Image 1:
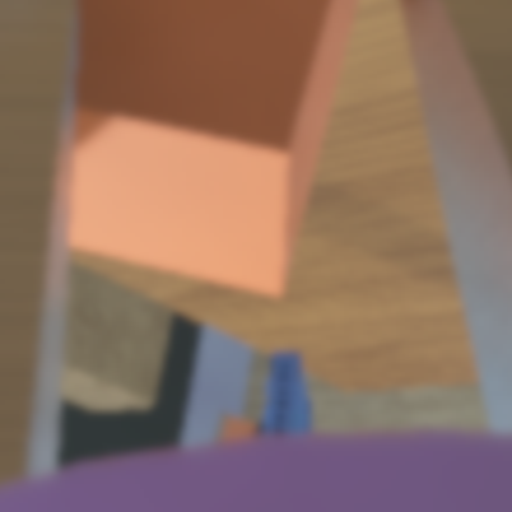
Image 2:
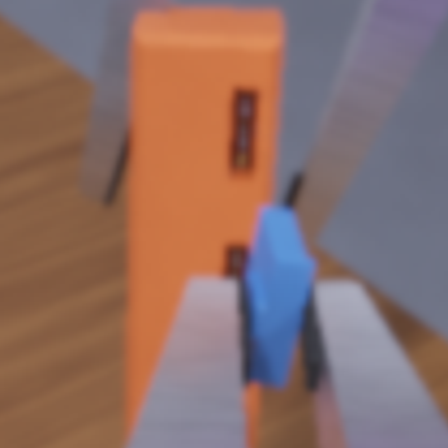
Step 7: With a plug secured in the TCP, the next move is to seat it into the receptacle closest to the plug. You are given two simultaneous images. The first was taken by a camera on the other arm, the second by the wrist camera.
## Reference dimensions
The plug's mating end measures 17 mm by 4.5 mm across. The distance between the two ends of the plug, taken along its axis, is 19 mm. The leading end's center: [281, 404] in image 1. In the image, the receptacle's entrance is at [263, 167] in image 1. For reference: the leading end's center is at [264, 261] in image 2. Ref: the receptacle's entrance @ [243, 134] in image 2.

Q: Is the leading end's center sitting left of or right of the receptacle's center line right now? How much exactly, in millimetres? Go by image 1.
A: Right, 3.6 mm
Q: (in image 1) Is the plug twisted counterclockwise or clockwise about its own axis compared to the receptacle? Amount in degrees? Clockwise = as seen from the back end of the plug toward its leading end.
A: Clockwise, 7.9°
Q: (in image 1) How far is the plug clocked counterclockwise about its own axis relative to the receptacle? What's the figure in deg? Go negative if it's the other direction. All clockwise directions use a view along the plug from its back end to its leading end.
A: -7.9
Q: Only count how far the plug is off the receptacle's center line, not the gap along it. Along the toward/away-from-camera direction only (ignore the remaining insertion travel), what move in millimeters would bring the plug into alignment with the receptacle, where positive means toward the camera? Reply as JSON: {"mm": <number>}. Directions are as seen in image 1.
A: {"mm": 1.3}
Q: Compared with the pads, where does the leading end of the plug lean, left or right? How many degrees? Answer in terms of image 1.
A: Left, 4.0°
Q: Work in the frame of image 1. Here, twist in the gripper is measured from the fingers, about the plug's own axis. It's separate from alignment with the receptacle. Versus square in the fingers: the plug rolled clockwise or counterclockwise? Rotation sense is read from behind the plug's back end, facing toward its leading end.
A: Clockwise
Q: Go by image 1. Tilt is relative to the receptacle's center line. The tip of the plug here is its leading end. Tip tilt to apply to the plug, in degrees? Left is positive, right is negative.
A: -6.7°
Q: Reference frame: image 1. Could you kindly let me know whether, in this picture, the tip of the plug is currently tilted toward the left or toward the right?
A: The tip is tilted toward the left.
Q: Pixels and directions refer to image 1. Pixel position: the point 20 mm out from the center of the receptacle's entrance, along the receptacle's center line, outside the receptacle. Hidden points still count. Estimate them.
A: [260, 265]
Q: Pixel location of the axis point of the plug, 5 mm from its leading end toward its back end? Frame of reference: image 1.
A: [284, 419]
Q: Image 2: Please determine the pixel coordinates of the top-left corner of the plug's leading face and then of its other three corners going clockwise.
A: [261, 205], [292, 209], [267, 314], [237, 310]
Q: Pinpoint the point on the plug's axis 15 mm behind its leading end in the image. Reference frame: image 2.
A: [277, 311]
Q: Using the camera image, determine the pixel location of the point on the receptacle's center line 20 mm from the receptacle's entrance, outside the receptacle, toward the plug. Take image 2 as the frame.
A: [243, 168]
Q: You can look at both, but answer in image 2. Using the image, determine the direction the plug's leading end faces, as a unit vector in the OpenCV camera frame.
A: [-0.04, -0.51, 0.86]
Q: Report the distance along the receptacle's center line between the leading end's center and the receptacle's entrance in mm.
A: 56.9 mm
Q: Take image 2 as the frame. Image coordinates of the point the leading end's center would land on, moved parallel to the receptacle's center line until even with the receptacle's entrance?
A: [260, 145]
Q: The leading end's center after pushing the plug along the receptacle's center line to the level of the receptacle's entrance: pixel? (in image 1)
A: [294, 160]
